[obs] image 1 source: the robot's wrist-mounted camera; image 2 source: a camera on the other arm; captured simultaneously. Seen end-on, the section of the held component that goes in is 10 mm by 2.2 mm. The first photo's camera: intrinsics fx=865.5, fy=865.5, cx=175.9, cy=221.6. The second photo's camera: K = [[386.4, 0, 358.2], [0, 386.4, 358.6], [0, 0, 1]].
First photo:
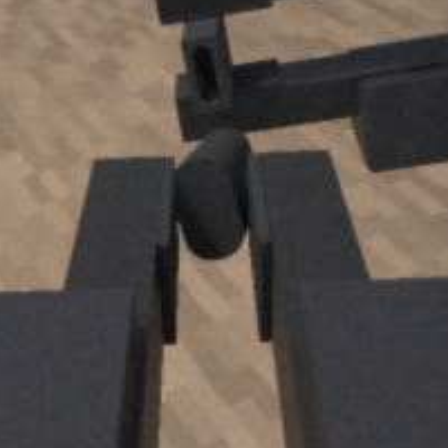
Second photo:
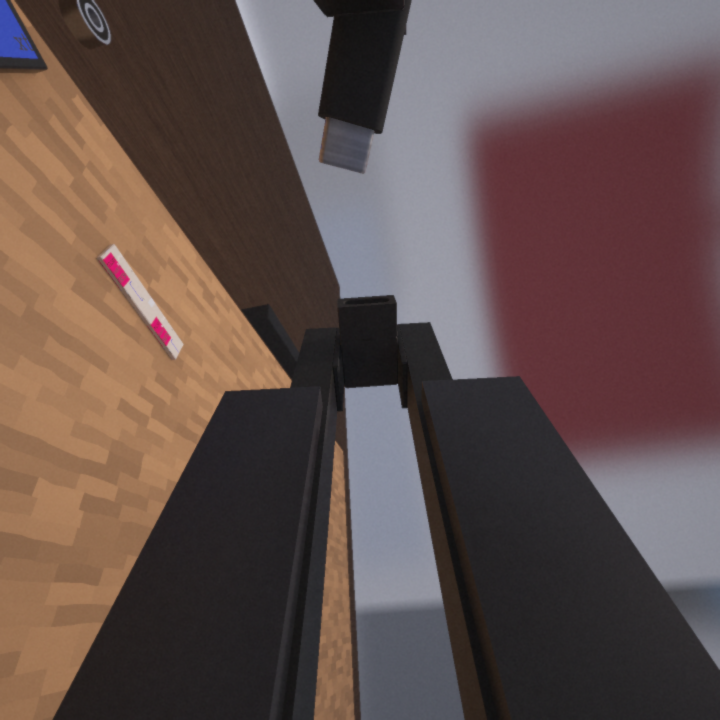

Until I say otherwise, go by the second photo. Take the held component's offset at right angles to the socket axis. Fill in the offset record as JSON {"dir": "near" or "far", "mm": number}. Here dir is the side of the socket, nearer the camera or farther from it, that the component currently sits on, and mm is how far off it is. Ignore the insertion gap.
{"dir": "near", "mm": 6}
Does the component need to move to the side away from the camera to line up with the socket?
Yes
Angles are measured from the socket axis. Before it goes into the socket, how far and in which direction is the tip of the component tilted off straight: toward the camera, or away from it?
4° toward the camera
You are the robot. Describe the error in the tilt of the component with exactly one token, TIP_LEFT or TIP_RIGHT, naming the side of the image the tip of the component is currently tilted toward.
TIP_LEFT
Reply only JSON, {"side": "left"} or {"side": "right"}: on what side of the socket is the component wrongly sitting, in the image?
{"side": "left"}
